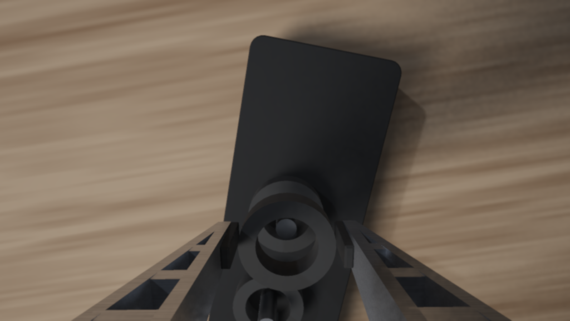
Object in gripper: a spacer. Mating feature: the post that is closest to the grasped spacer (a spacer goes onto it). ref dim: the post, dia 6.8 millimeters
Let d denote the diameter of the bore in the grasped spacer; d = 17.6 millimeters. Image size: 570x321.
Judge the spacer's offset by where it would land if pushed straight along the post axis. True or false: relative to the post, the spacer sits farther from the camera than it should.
False
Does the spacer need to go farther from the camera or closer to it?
Farther from the camera, by 1 mm.
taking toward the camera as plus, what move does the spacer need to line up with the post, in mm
-1 mm
